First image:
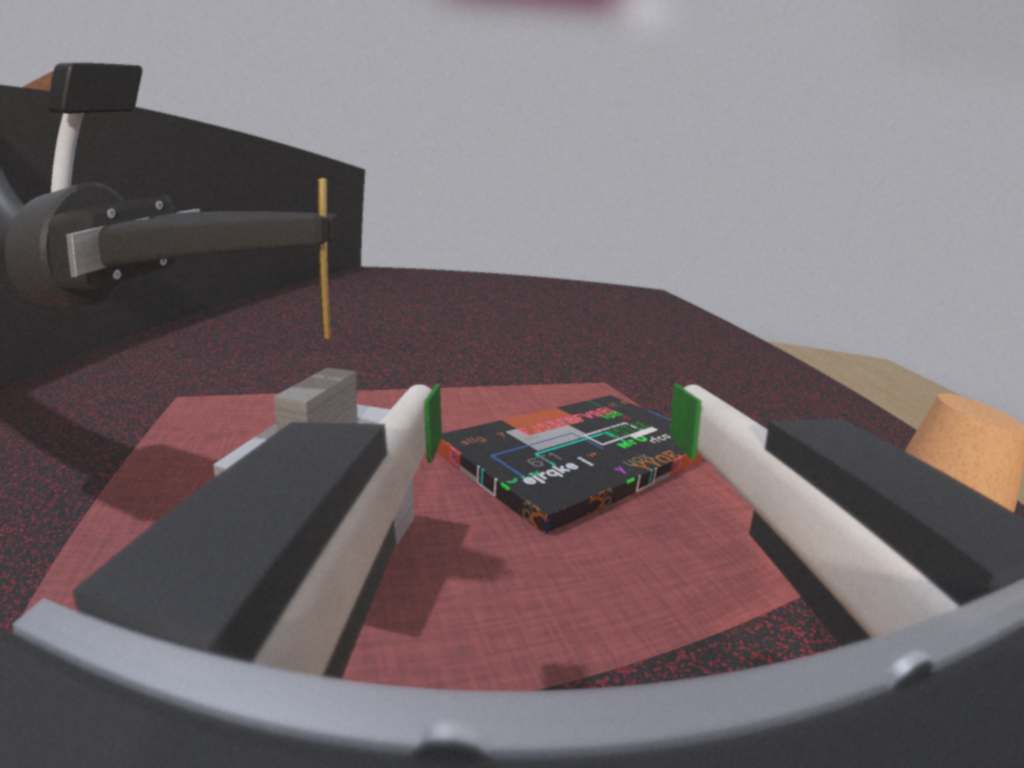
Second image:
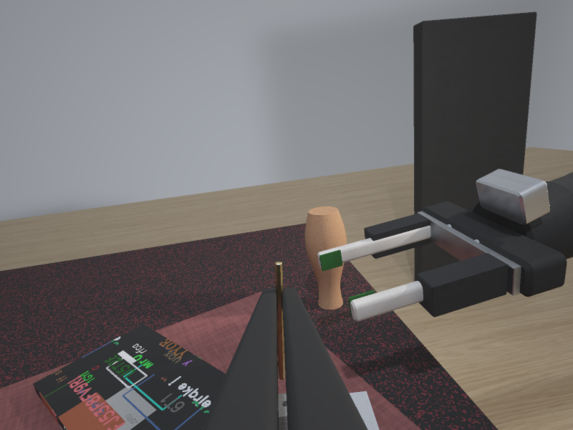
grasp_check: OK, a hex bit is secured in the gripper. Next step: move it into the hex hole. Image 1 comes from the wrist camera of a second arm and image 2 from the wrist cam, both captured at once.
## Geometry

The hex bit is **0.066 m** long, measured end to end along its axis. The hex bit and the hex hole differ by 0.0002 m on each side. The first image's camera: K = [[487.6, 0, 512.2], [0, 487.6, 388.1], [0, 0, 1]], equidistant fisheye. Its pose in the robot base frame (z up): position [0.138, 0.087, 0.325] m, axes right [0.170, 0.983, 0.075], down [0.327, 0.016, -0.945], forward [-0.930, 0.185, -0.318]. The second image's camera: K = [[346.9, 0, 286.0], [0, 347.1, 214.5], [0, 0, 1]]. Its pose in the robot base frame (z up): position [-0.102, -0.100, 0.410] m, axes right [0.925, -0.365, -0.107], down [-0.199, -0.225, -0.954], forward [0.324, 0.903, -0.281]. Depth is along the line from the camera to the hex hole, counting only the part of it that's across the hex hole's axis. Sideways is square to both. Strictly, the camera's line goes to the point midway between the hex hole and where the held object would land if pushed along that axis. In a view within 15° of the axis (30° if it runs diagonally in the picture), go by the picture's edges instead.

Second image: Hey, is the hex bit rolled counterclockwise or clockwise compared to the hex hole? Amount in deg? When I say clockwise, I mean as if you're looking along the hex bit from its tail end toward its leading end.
Unclear from this view: somewhere between 25 deg clockwise and 12 deg counterclockwise. I'd look again from closer, or from another side.

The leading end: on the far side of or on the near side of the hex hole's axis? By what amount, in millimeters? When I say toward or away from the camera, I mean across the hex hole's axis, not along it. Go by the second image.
0.5 mm to the near side

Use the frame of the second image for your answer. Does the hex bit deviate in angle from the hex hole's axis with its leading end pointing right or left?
left
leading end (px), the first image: (326, 337)
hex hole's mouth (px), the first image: (329, 377)
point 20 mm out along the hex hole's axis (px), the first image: (327, 331)
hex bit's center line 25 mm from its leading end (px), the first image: (323, 279)
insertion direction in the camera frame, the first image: [-0.08, 0.95, 0.32]
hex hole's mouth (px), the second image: (285, 403)
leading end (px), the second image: (281, 378)
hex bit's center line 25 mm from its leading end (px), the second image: (280, 337)
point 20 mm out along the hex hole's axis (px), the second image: (281, 373)
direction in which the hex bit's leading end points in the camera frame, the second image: [0.02, 0.96, 0.28]
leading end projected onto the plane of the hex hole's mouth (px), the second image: (285, 404)
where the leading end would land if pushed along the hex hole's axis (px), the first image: (328, 376)
